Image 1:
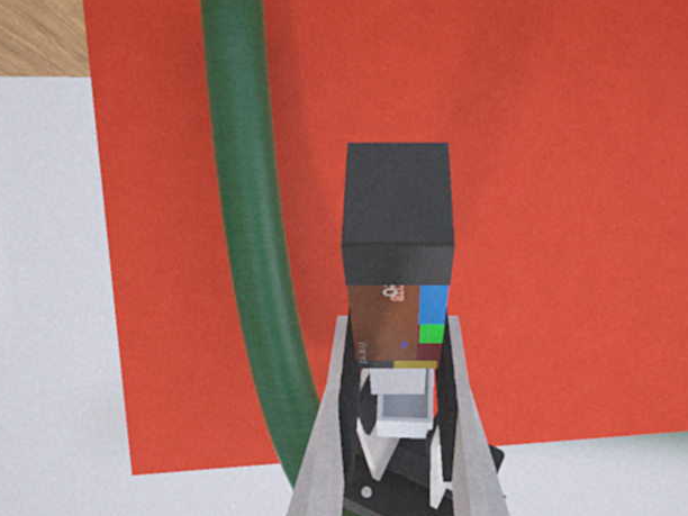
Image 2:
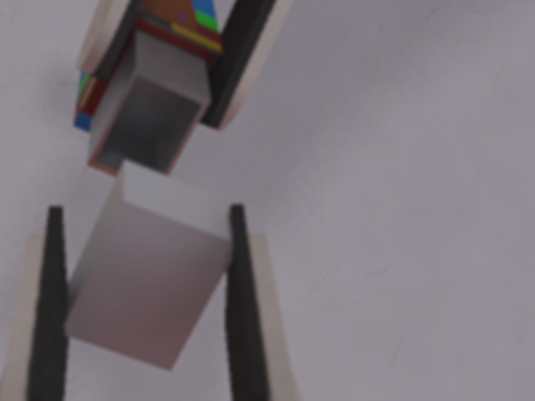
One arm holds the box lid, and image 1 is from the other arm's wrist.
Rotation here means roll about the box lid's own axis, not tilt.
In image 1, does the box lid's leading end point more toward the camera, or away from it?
toward
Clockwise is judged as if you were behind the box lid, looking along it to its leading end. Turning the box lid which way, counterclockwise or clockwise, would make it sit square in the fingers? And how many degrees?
counterclockwise, 24 degrees
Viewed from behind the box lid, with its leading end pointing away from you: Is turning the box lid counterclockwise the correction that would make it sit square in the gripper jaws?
yes
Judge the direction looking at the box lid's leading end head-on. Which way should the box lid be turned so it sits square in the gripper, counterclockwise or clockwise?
clockwise
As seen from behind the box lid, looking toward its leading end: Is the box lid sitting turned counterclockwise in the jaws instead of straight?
no
